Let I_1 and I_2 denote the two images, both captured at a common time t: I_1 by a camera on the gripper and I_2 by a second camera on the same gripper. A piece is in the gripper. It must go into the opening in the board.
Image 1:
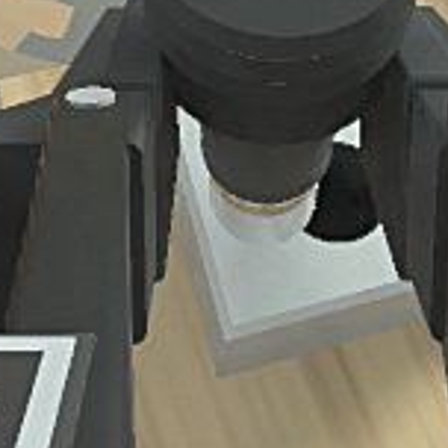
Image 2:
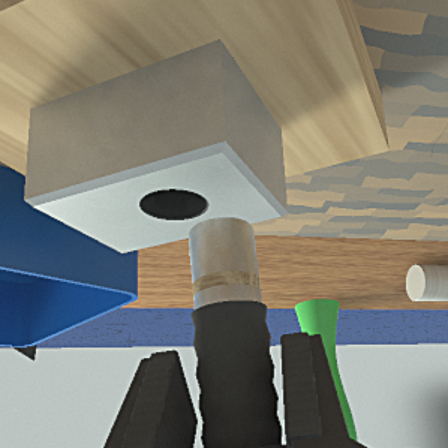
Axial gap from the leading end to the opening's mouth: 12 mm
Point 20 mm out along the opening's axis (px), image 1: [351, 147]
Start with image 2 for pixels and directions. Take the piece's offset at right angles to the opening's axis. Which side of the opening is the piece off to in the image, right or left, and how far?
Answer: Right, 13 mm
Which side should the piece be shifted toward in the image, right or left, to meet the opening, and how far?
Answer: Left, 13 mm
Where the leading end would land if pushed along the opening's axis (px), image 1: [257, 221]
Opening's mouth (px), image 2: [174, 205]
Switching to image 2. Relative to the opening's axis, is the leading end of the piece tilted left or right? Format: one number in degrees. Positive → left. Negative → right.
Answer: 3
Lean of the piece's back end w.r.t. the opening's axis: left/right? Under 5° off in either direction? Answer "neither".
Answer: neither
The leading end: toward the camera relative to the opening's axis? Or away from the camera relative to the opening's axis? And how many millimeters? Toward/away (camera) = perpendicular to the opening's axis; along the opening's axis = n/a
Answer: Toward, 9 mm
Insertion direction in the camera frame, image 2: [-0.06, -0.96, 0.28]
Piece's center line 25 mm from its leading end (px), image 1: [266, 136]
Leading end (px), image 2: [220, 231]
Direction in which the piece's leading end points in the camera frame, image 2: [-0.12, -0.95, 0.28]
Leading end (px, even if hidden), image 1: [262, 196]
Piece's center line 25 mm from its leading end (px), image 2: [230, 319]
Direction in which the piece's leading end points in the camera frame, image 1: [-0.01, 0.52, 0.86]
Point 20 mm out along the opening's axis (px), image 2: [175, 270]
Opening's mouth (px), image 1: [334, 191]
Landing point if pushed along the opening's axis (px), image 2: [219, 190]
